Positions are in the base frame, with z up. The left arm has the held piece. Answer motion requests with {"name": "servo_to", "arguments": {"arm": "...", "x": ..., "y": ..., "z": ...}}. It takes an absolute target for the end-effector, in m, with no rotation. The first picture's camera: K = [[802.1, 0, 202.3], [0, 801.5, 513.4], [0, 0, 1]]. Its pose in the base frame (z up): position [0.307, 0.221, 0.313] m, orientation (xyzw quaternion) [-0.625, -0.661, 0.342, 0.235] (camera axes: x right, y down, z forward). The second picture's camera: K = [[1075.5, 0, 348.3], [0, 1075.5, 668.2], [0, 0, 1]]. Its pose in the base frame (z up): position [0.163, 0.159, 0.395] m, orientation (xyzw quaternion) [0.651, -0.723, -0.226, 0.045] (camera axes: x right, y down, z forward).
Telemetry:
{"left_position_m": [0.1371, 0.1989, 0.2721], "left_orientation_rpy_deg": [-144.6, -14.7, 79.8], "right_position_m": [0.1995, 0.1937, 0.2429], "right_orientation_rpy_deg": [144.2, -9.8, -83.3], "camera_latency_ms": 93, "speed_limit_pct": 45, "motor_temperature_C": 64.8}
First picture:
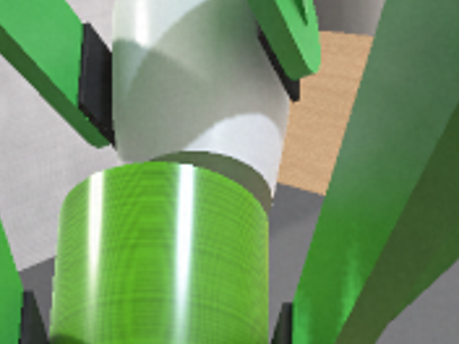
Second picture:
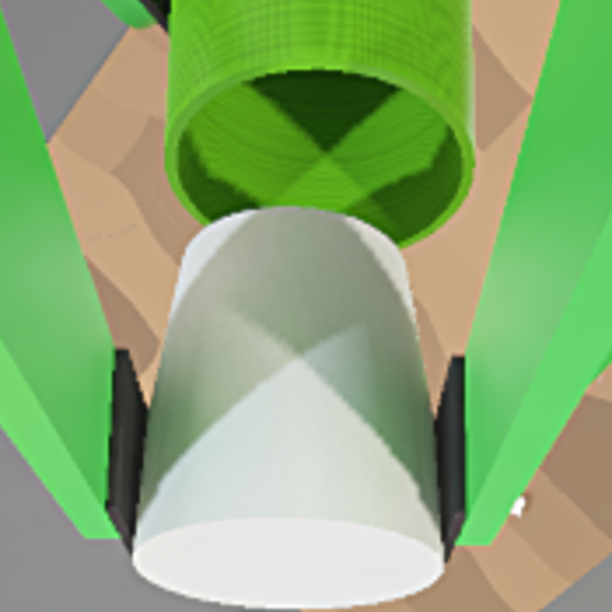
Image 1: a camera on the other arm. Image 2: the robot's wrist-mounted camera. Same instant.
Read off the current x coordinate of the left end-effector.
0.1371 m
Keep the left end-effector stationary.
{"name": "servo_to", "arguments": {"arm": "left", "x": 0.1371, "y": 0.1989, "z": 0.2721}}
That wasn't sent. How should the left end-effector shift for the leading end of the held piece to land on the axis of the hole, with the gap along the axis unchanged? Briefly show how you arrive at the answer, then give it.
Now at [0.1371, 0.1989, 0.2721]
Move by [0.0029, -0.0048, 0.0043]
x: 0.1371 + 0.0029 = 0.1400
y: 0.1989 - 0.0048 = 0.1941
z: 0.2721 + 0.0043 = 0.2764
So: {"name": "servo_to", "arguments": {"arm": "left", "x": 0.1400, "y": 0.1941, "z": 0.2764}}
